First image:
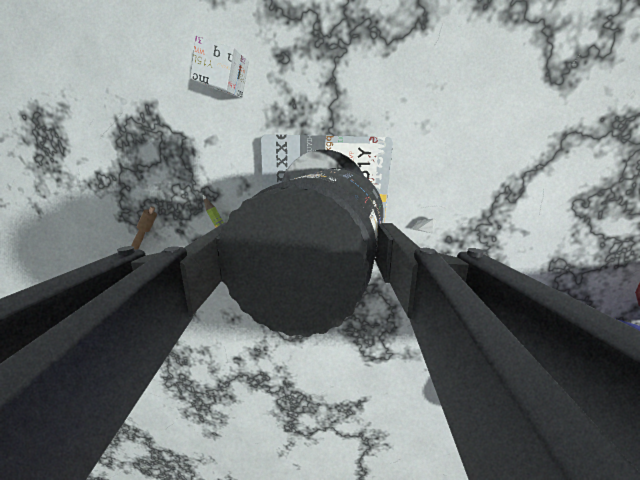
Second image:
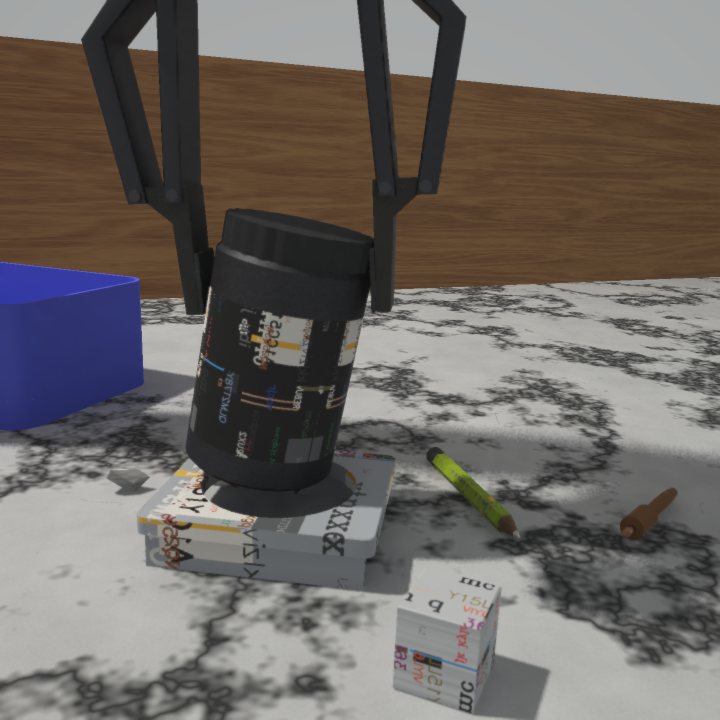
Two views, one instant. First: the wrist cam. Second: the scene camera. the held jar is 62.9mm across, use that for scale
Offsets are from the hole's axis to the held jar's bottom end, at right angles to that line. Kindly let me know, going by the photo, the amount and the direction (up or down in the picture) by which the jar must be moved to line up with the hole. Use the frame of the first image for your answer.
Up, 11.0 mm
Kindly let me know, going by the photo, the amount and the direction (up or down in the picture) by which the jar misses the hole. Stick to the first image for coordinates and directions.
Down, 11.0 mm
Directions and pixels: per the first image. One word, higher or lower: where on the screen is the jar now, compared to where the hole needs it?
lower
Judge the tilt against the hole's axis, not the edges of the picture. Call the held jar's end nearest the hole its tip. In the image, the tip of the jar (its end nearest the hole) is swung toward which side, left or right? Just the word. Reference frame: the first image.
right
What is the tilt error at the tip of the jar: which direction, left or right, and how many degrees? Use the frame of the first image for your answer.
Right, 10°
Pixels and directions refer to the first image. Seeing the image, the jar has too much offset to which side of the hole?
The right
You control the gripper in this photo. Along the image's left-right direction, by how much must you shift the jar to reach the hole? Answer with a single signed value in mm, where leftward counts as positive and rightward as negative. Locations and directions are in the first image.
+11.7 mm
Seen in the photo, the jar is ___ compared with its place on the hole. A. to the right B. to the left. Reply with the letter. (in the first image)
A
